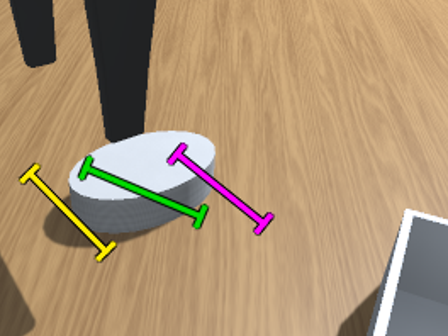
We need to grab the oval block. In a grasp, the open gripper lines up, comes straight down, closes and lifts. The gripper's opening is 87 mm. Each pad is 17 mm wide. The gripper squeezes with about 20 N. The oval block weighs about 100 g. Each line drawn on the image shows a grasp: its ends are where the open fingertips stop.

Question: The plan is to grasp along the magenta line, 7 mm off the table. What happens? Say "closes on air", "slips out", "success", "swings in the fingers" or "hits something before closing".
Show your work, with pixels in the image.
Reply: Open fingertips: (177, 153) and (263, 223)
Way in: a finger hits the oval block at (179, 131).
Answer: hits something before closing
